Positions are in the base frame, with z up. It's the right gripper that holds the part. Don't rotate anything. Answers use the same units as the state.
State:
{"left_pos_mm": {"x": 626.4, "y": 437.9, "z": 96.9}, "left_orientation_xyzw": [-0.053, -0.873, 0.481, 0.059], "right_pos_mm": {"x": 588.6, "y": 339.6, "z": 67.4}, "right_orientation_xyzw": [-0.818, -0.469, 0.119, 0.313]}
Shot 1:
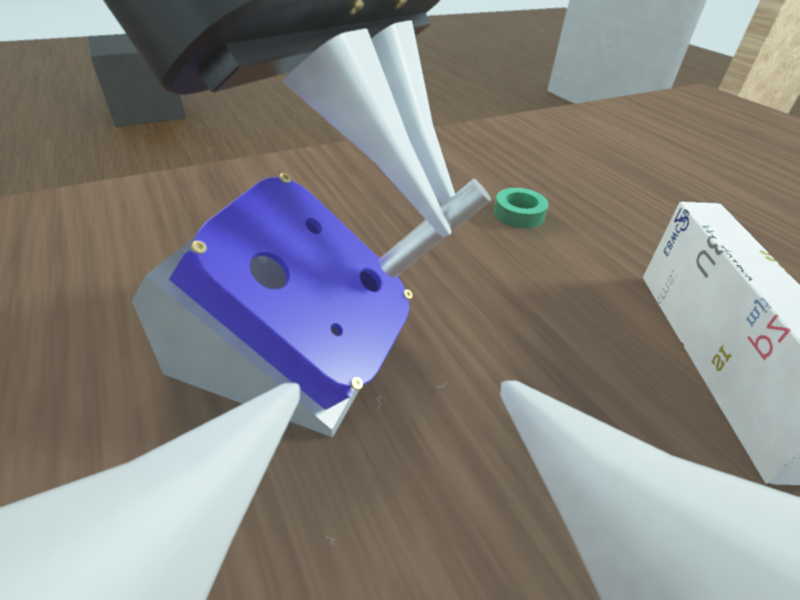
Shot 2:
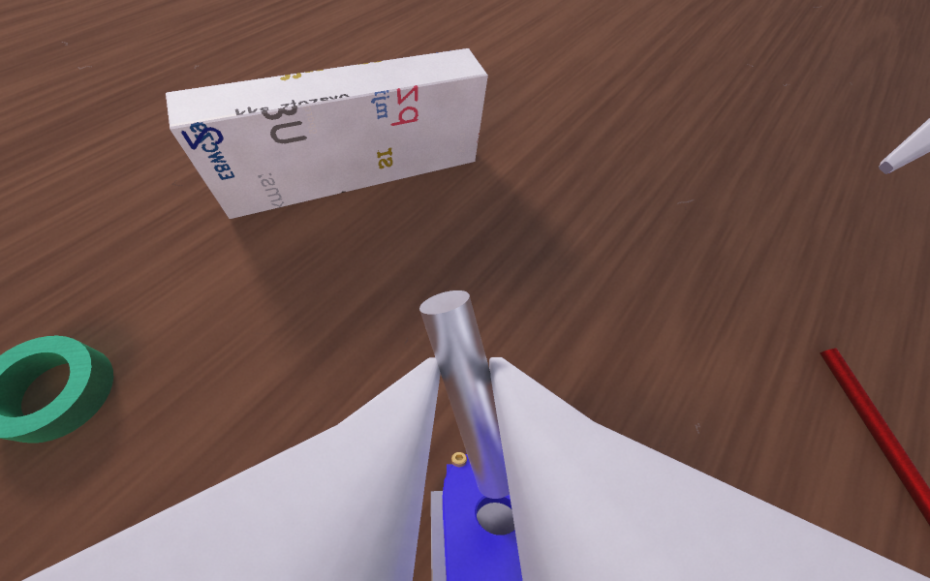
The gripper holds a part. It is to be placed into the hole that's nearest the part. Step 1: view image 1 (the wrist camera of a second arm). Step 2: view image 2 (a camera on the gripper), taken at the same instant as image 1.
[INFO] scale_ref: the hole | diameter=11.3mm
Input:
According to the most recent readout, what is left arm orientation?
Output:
[-0.053, -0.873, 0.481, 0.059]

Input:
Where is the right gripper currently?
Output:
{"x": 588.6, "y": 339.6, "z": 67.4}
